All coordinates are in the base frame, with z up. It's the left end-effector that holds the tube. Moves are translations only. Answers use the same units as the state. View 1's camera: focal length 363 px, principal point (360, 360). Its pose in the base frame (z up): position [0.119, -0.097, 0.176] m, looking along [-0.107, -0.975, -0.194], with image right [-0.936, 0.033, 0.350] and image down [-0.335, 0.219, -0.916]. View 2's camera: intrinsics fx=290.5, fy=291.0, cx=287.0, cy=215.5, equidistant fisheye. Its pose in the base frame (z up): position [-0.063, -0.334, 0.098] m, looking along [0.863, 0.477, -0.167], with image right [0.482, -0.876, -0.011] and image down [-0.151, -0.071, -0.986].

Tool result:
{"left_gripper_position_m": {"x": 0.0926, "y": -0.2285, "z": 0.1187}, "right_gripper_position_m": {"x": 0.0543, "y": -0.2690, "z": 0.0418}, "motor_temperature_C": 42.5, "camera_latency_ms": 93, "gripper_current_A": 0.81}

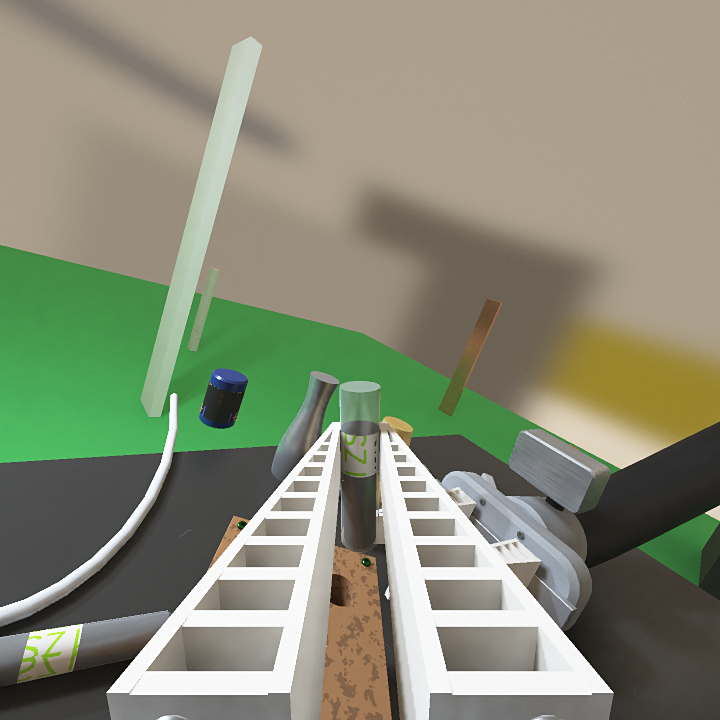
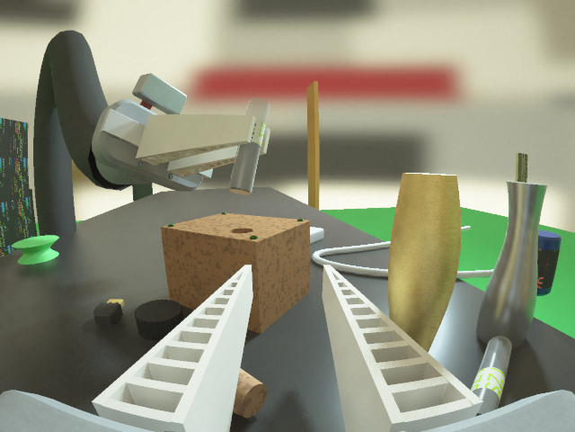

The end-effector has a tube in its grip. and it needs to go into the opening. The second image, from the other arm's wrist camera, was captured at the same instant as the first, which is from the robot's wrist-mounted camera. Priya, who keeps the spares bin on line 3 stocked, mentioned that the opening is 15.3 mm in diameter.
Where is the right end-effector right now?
{"x": 0.0543, "y": -0.2690, "z": 0.0418}

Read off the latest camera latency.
93 ms

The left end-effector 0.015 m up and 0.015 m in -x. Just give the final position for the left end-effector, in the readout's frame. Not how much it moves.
{"x": 0.0776, "y": -0.2285, "z": 0.1337}
